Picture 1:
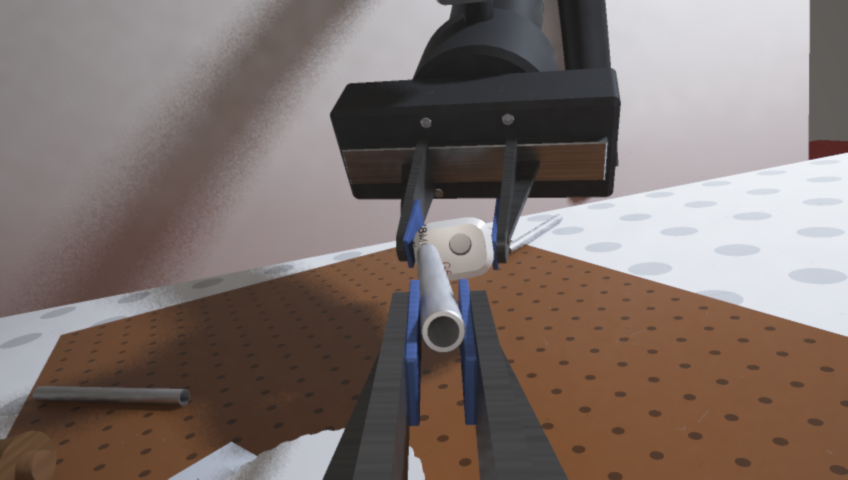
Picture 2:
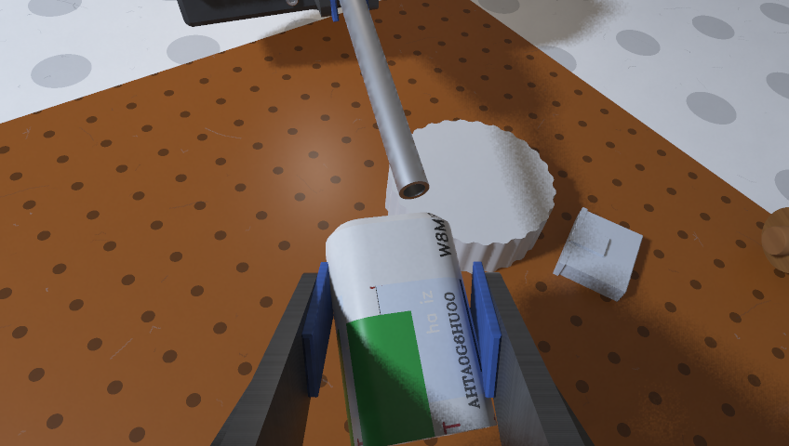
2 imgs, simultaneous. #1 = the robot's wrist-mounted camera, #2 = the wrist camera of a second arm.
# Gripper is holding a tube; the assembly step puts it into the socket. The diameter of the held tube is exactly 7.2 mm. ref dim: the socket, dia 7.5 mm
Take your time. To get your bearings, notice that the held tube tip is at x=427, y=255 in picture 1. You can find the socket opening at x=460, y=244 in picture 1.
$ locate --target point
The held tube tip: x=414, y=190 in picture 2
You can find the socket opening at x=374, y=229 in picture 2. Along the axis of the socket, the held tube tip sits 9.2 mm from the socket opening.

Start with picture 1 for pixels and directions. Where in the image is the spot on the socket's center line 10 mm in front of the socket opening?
x=460, y=245
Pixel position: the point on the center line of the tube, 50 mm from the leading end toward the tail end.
x=433, y=285
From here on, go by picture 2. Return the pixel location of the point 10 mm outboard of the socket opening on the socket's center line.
x=367, y=188
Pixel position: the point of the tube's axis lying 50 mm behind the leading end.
x=364, y=38
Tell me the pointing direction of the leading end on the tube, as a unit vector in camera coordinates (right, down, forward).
[0.25, 0.85, -0.46]
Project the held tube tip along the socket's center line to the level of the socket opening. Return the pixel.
x=422, y=227
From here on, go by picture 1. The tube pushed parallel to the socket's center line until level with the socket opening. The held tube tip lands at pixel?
x=429, y=253
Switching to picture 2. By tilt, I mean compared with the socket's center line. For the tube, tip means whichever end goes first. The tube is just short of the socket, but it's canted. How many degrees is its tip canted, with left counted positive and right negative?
-5°
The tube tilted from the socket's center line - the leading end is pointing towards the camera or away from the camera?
Towards
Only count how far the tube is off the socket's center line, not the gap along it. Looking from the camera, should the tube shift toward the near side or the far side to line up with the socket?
Near side
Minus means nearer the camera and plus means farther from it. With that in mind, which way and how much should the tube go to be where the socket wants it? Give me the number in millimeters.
-3.9 mm
